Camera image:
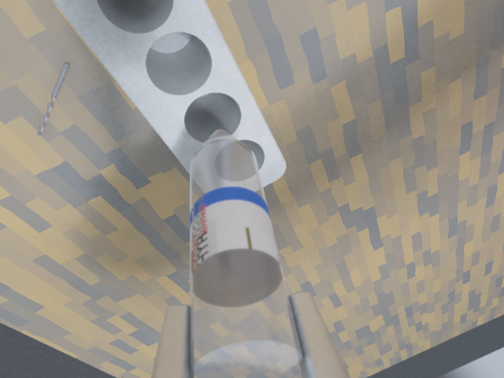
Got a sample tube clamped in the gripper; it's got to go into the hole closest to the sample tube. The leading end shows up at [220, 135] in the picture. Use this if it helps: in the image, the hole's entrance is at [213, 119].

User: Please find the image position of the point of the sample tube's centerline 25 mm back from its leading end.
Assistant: [223, 166]

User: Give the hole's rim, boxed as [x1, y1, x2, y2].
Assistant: [184, 92, 241, 143]

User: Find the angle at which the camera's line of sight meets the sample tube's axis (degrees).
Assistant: 32

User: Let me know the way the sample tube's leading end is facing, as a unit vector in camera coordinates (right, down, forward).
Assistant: [-0.12, -0.63, 0.77]

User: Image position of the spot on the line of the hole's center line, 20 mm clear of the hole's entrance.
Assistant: [221, 140]

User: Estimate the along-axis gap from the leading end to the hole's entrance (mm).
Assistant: 16

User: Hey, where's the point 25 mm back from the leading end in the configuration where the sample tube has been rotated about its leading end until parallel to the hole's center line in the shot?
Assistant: [232, 167]

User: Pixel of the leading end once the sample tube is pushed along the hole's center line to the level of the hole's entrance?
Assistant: [213, 118]

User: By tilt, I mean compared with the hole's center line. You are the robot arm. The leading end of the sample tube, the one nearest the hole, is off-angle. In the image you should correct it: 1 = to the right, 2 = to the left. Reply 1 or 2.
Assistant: 2

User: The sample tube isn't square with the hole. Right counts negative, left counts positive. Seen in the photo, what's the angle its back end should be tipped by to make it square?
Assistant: -8°

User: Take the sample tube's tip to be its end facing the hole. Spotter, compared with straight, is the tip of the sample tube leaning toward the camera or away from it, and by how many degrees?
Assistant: Away from the camera, 5°

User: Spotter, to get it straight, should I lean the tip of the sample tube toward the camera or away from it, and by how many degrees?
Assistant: Toward the camera, 5°
